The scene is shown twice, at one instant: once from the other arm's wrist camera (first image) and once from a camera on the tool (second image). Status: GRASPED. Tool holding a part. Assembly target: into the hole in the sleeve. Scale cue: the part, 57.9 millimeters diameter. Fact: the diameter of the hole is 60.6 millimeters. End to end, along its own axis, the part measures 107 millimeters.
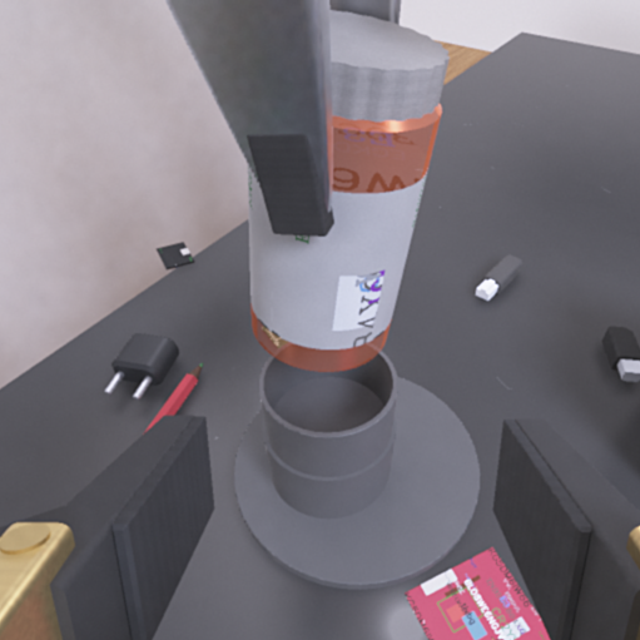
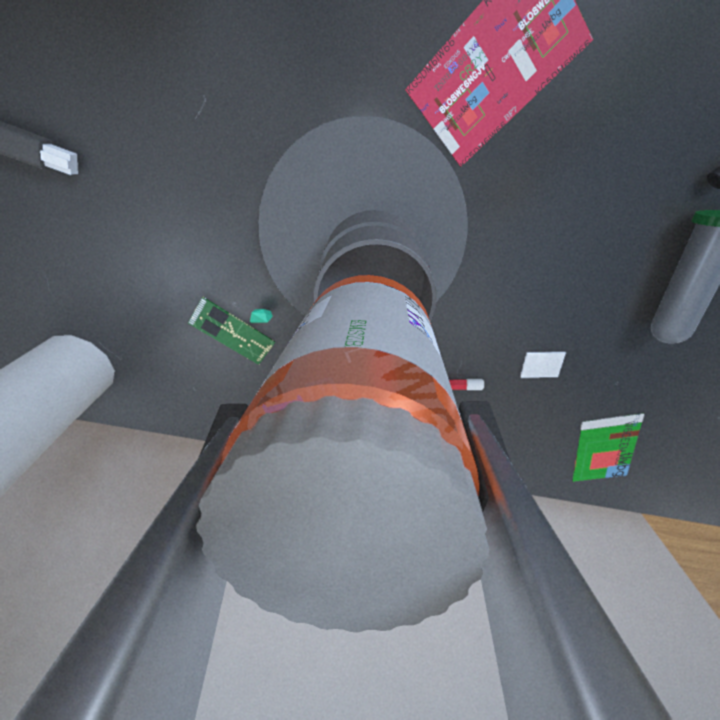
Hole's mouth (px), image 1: [328, 379]
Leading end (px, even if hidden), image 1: [320, 326]
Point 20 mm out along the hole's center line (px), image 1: [328, 349]
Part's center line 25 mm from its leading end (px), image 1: [325, 278]
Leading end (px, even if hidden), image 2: [367, 336]
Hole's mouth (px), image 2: [374, 302]
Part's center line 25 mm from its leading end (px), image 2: [364, 360]
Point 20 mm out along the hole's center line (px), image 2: [375, 319]
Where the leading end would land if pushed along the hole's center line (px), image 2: [367, 311]
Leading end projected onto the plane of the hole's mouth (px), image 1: [322, 371]

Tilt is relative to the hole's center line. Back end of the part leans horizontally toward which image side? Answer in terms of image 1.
Right

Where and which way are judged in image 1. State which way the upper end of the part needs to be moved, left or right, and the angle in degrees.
Left, 6 degrees

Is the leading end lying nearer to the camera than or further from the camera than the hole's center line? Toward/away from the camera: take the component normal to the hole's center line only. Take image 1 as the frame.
Further

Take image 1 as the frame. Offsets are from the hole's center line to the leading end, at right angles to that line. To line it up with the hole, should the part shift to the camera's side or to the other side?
the camera's side
